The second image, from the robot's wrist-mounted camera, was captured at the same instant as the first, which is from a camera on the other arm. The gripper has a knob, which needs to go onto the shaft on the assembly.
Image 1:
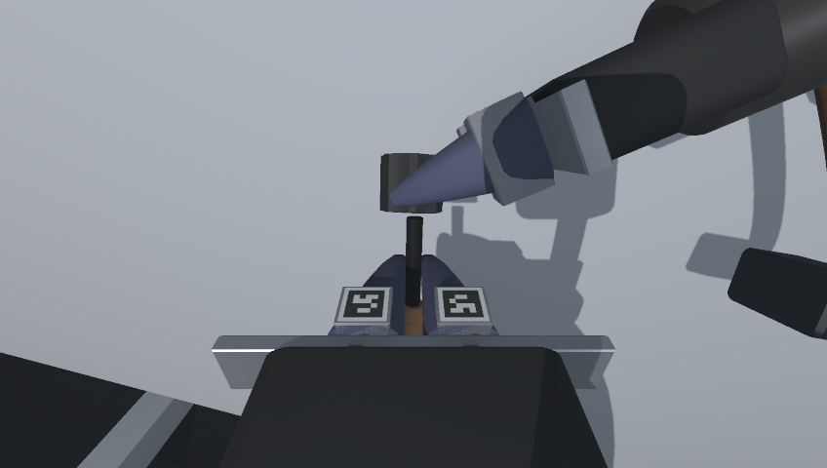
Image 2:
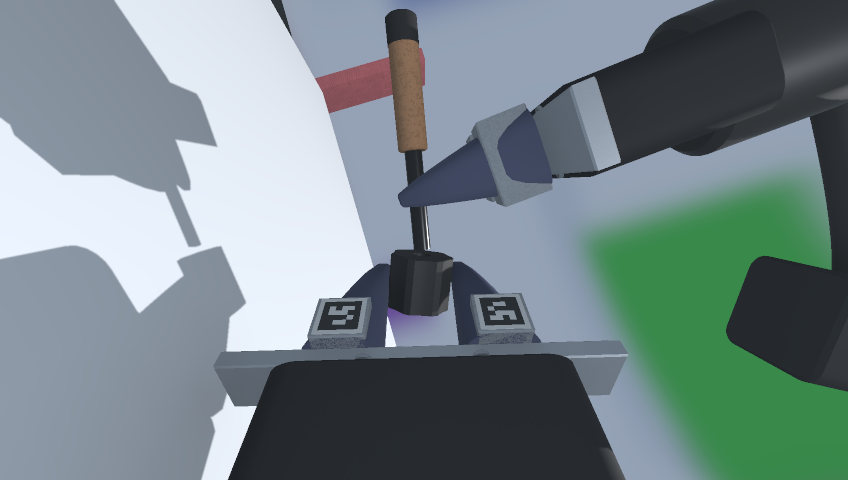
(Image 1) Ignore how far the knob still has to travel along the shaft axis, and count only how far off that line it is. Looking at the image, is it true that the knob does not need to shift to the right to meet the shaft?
No
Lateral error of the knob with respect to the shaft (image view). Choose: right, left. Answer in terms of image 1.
Left
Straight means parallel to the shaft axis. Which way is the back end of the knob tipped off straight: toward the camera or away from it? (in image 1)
The back end is tipped away from the camera.
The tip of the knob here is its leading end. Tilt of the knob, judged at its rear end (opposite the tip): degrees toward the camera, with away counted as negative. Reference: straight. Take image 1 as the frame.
-11°
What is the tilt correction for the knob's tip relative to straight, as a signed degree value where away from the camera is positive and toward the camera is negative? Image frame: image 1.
+11°
